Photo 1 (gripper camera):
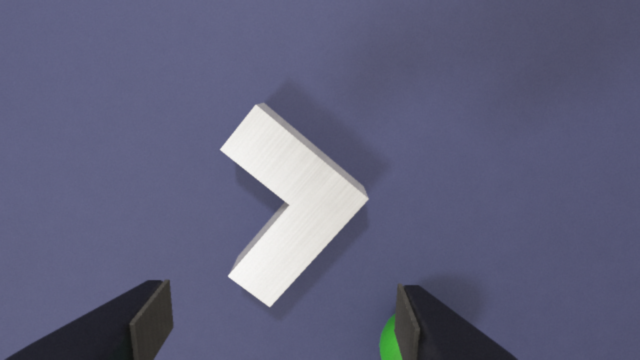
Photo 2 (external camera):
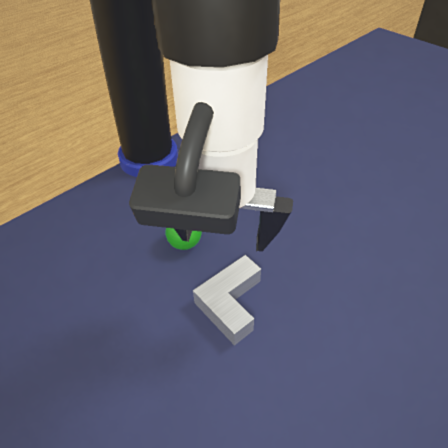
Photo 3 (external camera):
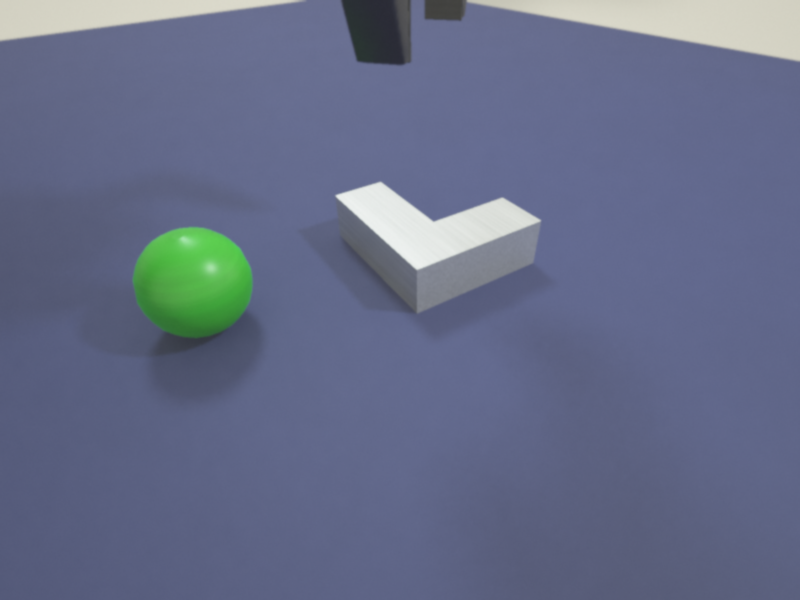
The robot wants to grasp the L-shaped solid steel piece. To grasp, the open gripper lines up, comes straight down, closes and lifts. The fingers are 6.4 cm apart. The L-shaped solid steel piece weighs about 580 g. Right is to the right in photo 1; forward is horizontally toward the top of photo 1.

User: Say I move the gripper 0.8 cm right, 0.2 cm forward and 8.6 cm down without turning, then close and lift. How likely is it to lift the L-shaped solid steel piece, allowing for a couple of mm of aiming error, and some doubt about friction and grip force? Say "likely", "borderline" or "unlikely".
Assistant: borderline

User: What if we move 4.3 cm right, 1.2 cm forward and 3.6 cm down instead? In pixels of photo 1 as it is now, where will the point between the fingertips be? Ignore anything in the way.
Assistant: (407, 221)

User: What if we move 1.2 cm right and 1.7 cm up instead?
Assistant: (325, 344)

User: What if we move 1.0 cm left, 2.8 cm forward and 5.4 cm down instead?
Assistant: (269, 168)

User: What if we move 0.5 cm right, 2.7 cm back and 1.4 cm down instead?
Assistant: (304, 352)

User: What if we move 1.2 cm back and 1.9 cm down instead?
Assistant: (289, 306)

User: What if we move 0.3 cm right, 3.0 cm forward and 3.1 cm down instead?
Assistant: (300, 178)

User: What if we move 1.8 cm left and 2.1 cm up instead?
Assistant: (196, 355)
